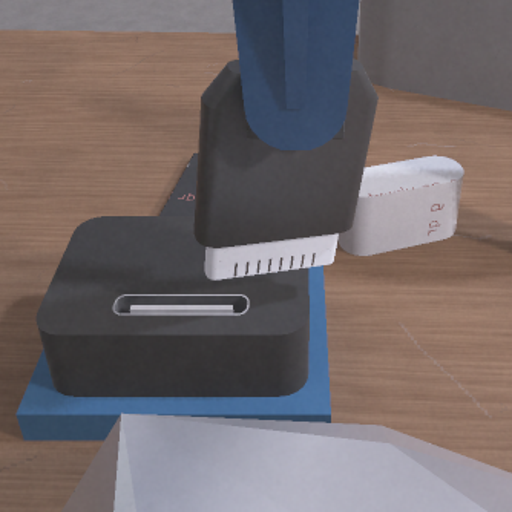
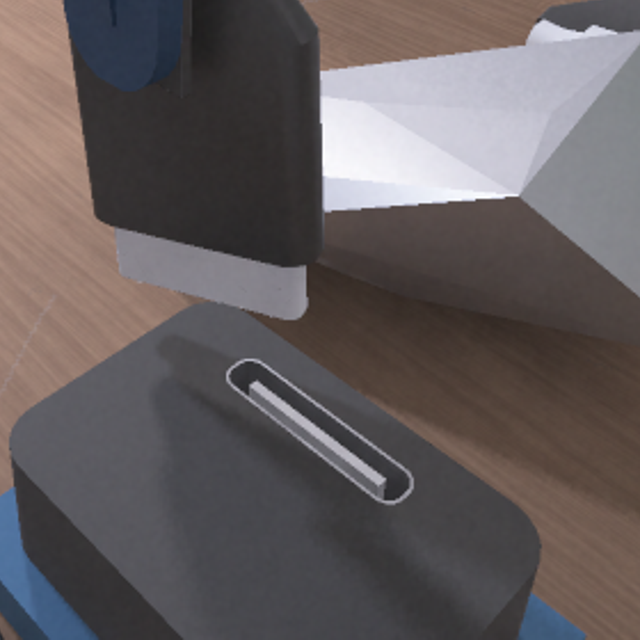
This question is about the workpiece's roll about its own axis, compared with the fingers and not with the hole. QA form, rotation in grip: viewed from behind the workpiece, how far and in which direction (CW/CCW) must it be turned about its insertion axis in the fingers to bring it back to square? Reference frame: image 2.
18.9° CW
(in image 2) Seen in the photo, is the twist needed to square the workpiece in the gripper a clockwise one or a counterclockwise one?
It's a clockwise twist.
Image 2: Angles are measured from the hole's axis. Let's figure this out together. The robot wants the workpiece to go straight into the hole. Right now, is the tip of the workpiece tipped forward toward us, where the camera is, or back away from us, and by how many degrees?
Forward toward us, 4.4 degrees.
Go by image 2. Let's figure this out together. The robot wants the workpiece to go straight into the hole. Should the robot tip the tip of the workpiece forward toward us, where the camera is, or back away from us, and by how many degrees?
Back away from us, 4.4 degrees.
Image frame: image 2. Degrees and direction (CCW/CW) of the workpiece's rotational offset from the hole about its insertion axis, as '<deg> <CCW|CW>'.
18.9 CCW
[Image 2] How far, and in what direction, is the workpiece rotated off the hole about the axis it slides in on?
18.9 degrees counterclockwise
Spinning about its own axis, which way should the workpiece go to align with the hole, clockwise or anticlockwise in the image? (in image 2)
It should go clockwise.
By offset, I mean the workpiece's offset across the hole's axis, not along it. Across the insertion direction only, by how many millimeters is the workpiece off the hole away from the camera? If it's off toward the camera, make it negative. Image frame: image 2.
+12.5 mm
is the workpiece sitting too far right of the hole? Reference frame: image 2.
no
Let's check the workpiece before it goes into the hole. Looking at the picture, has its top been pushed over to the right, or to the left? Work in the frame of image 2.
Left
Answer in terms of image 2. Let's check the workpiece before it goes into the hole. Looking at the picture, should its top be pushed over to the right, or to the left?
Right
